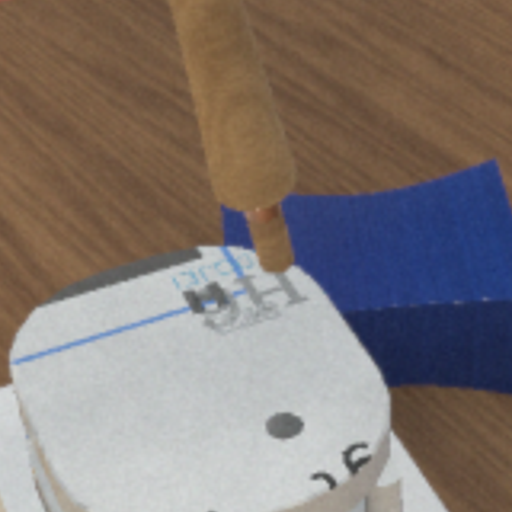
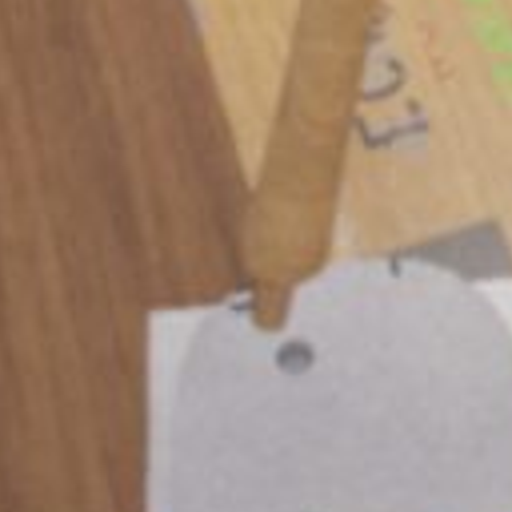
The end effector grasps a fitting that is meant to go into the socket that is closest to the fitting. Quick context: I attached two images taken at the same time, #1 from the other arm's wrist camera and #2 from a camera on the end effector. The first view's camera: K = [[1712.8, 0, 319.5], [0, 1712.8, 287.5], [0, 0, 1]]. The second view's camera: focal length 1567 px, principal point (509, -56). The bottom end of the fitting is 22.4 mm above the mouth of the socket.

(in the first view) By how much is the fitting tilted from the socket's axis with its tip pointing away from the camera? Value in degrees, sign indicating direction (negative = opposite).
8
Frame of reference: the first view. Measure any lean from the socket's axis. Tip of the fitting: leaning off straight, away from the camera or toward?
Away
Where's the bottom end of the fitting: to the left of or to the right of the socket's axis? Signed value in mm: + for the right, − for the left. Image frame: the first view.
0.8
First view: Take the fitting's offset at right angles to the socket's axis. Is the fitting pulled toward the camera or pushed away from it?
pushed
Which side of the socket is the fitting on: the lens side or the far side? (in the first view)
the far side
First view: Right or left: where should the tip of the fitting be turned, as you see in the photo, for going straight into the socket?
left
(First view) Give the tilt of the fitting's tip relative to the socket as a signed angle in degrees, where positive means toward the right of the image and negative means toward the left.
+7°
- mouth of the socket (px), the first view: (284, 425)
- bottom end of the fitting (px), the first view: (277, 261)
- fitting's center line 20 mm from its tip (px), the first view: (245, 145)
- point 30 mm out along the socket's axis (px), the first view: (268, 242)
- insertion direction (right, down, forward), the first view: [0.05, 0.77, 0.63]
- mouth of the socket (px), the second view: (295, 356)
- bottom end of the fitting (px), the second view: (268, 317)
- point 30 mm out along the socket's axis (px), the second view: (287, 243)
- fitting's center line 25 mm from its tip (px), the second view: (298, 187)
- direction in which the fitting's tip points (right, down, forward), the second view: [-0.23, 0.70, 0.67]
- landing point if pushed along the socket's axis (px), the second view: (276, 397)
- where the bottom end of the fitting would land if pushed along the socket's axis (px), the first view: (288, 394)
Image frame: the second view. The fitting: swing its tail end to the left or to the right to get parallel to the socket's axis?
left
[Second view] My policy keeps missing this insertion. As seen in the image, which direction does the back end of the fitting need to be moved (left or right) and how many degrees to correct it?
Left, 10 degrees
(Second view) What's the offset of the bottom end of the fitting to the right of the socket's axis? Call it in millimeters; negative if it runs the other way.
-2.8
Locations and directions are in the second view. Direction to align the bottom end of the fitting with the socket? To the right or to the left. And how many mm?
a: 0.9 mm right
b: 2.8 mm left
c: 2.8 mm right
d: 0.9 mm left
c
